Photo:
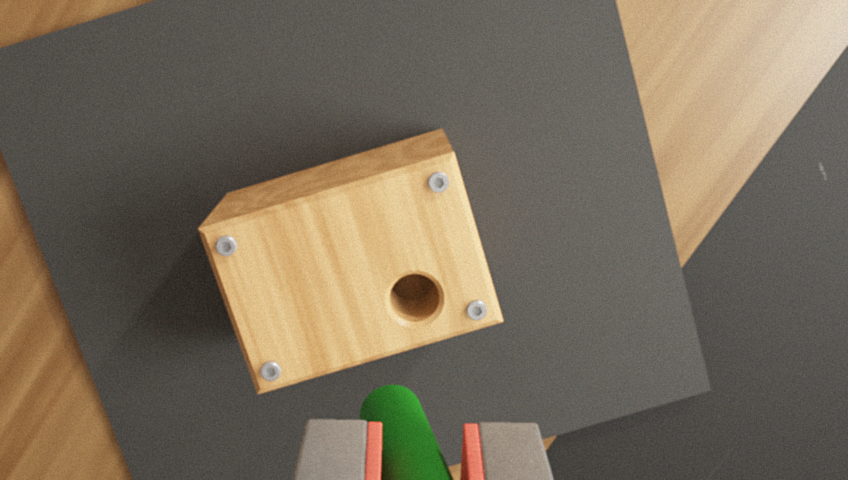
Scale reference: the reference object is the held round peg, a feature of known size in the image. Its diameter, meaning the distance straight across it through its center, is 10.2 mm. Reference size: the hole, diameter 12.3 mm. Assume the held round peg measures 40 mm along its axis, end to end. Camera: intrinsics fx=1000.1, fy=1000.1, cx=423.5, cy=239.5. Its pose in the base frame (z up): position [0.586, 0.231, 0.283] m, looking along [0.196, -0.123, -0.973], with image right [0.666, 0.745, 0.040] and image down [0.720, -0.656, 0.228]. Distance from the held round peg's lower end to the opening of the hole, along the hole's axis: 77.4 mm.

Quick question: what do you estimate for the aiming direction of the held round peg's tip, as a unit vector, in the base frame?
[-0.10, -0.10, -0.99]

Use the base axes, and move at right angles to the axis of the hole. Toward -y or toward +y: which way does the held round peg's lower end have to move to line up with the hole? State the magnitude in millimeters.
2.4 mm +y
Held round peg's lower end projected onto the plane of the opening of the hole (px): (387, 284)
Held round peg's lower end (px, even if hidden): (389, 410)
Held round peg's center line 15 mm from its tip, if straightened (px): (390, 449)
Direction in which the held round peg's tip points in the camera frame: [-0.18, -0.23, 0.96]

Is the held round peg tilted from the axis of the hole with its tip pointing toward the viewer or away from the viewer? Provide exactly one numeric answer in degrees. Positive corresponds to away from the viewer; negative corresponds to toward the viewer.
-1
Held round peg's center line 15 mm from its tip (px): (403, 450)
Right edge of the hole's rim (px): (439, 297)

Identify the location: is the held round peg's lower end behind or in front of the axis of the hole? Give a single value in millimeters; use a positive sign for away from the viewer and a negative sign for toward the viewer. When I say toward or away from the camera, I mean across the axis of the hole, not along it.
-4.2

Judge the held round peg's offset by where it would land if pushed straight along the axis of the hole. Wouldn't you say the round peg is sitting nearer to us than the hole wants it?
Yes
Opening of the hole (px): (414, 299)

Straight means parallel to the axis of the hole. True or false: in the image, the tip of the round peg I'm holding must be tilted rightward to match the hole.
True

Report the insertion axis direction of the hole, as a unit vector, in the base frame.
[0.00, 0.00, -1.00]
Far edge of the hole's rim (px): (416, 323)

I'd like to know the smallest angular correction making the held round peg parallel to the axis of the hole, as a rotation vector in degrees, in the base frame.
[6, -6, 0]
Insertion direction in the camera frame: [-0.04, -0.23, 0.97]
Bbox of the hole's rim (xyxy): [389, 275, 439, 323]
